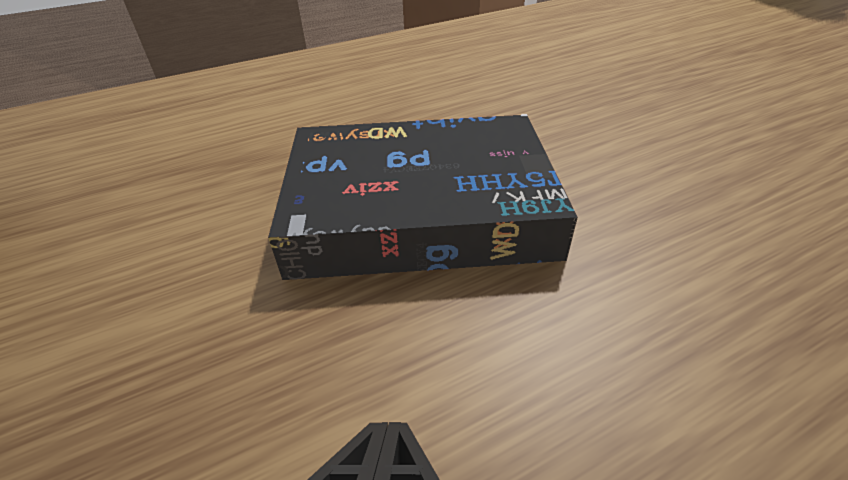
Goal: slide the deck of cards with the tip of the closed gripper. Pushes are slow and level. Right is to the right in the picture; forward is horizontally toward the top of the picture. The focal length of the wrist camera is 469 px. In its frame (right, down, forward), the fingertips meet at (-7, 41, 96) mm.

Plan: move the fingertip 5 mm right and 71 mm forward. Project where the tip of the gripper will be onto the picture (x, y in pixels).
(417, 216)

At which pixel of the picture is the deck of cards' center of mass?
(418, 187)

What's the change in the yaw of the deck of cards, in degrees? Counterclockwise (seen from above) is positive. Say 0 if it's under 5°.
0

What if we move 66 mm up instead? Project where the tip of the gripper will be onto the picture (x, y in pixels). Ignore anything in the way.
(343, 162)

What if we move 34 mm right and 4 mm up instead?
(557, 427)

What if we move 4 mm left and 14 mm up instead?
(361, 405)

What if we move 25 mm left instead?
(268, 440)

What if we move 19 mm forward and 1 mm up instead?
(392, 355)
